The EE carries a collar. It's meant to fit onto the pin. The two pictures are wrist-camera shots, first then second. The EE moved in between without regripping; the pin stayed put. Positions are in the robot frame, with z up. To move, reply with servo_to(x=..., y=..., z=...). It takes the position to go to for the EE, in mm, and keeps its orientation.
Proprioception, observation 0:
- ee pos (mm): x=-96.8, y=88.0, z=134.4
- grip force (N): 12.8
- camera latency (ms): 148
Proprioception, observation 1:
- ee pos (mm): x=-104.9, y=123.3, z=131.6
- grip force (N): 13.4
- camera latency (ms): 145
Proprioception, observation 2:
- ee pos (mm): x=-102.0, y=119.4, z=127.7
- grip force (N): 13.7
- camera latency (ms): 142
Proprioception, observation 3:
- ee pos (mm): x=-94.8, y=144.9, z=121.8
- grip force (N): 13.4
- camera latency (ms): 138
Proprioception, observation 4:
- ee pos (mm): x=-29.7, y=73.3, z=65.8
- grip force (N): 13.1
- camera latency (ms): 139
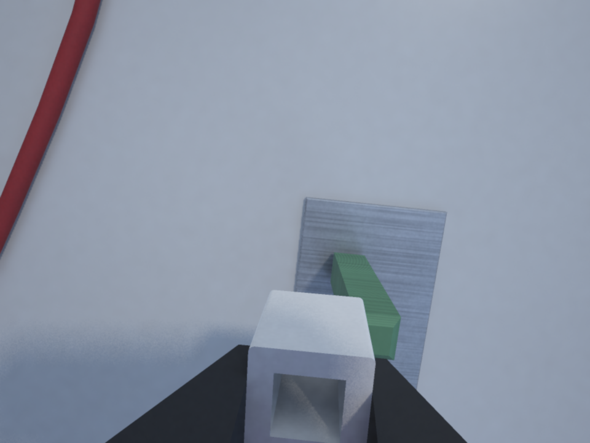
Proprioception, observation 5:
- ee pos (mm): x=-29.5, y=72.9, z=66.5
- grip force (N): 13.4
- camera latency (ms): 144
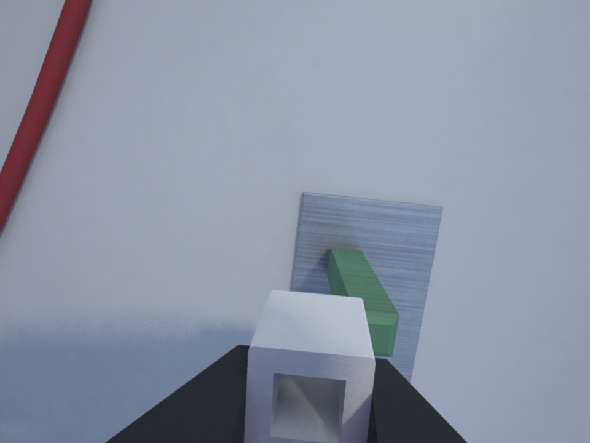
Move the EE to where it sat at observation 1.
servo_to(x=-104.9, y=123.3, z=131.6)
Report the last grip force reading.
13.4 N
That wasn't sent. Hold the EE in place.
servo_to(x=-29.5, y=72.9, z=66.5)
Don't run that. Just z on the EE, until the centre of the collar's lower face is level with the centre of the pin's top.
servo_to(x=-29.5, y=72.9, z=63.9)
